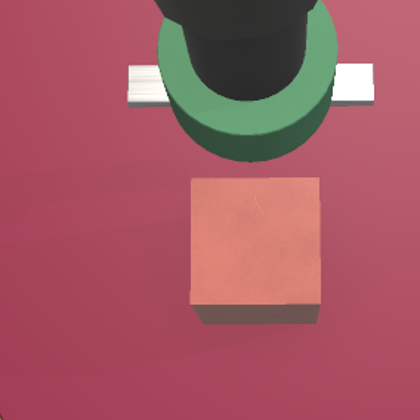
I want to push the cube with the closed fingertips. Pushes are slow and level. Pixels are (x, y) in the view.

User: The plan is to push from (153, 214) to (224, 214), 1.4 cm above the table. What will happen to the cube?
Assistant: It slides, and turns clockwise by about 20° (seen from above).
